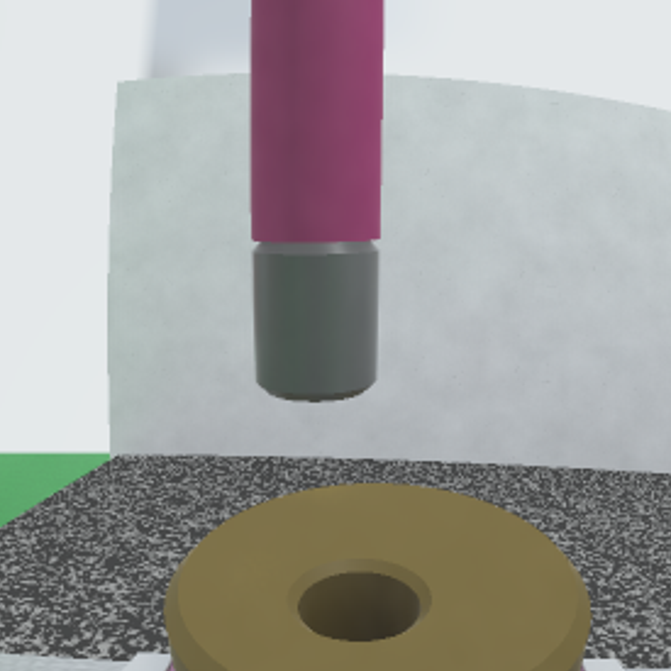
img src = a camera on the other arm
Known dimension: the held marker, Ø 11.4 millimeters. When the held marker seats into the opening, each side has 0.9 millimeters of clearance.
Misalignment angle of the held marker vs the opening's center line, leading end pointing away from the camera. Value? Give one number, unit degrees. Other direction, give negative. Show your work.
If it were straight, the held marker would be seen about 72° from end-on
It's seen about 74° from end-on
Its tail end leans 74 - 72 = 2° away from the camera, so its leading end points toward the camera
So: -2

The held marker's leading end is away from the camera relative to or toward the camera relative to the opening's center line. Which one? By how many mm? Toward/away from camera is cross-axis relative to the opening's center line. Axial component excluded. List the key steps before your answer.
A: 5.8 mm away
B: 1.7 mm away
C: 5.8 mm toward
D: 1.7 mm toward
Leading end at (316, 387), opening at (359, 596)
Gap along the axis ≈ 22.5 mm
Pushed straight in, it lands at (322, 588)
Its miss has a component of 9.0 px away from the camera
Scale that way ≈ 5.3 px/mm
Offset = 9.0 / 5.3 = 1.7 mm
So: B

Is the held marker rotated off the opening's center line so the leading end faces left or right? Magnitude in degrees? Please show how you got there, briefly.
Leading end at (316, 387)
30 mm back along its center line: (316, 62)
If it were straight, that would be at (311, 60)
The difference has a component of 5.3 px right
At about 11.85 px/mm, that's 5.3 / 11.85 = 0.4 mm
Its tail end leans asin(0.4 / 30) = 1° that way, so its leading end points left
So: Left, 1 degree
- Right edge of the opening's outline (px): (420, 595)
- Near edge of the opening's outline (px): (361, 634)
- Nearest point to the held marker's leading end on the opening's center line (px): (358, 392)
